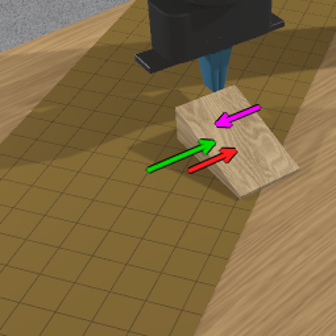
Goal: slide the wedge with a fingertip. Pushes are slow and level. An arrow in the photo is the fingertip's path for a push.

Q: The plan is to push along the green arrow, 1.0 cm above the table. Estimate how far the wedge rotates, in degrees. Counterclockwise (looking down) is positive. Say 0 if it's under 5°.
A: 0
